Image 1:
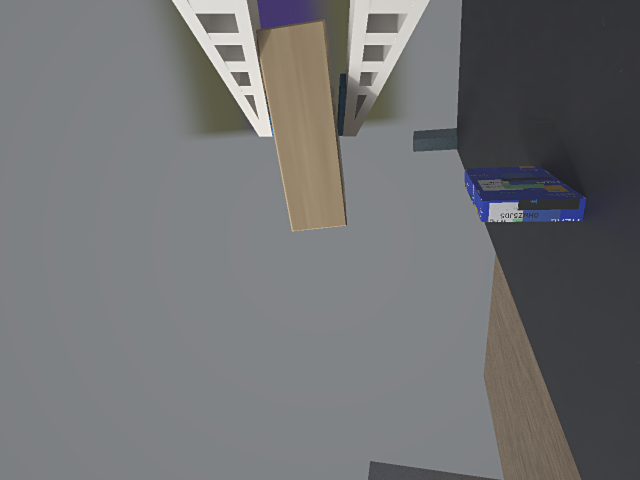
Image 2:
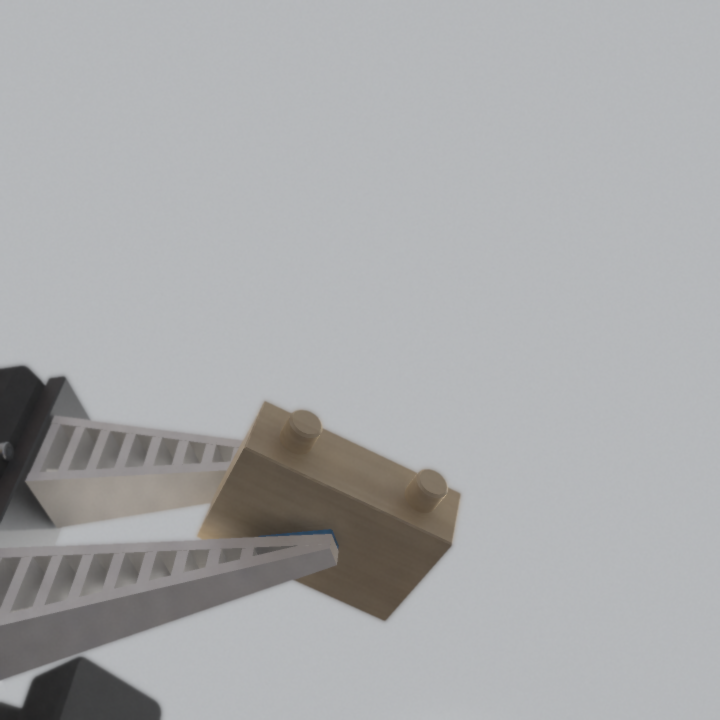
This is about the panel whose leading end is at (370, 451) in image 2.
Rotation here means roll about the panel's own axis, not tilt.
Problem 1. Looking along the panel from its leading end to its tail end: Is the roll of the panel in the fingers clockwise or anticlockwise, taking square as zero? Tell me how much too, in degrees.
8° clockwise

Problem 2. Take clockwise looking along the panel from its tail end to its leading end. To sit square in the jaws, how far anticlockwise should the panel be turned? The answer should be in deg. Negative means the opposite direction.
-8

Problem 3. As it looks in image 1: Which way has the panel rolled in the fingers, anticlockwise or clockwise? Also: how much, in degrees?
8° anticlockwise

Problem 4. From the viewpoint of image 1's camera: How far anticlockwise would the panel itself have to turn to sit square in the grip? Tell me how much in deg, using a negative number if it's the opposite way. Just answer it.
-8

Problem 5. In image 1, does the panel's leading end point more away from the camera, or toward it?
Away
